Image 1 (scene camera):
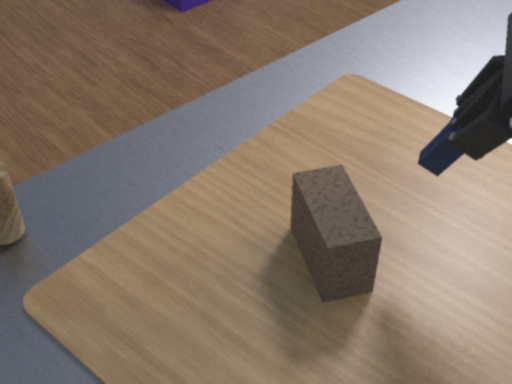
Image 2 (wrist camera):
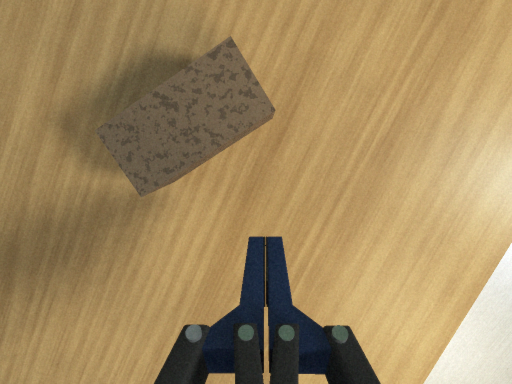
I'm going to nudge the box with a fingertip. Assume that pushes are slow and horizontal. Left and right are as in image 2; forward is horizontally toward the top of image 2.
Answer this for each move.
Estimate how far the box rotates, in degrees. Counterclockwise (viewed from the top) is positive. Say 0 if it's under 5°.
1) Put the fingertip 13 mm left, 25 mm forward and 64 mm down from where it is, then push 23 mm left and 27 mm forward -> 0
